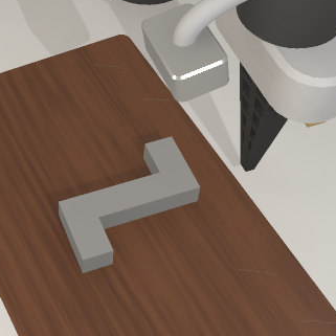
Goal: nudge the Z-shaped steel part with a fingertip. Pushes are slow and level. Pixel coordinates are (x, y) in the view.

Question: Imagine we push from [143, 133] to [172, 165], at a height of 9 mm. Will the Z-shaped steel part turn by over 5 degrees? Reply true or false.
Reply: true
